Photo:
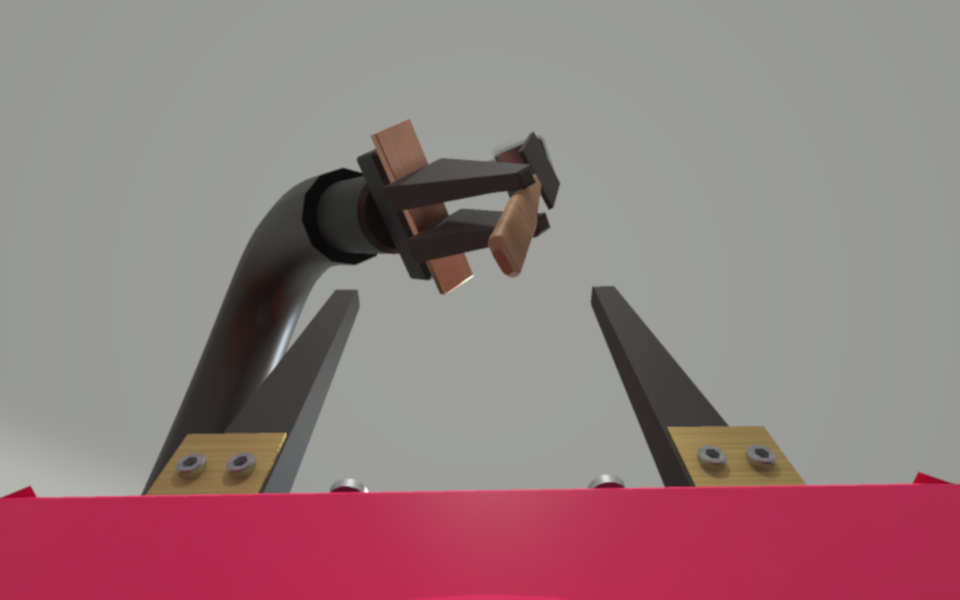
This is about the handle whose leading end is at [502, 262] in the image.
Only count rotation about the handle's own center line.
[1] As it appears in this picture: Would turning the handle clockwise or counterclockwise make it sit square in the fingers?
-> Clockwise

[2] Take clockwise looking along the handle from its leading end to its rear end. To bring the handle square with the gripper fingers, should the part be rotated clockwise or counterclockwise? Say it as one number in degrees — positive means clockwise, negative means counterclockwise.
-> 9

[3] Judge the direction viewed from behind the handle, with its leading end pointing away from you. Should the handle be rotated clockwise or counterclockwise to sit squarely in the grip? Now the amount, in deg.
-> Counterclockwise, 9 degrees

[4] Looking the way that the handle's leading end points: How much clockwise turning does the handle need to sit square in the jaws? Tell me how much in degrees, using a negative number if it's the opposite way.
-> -9
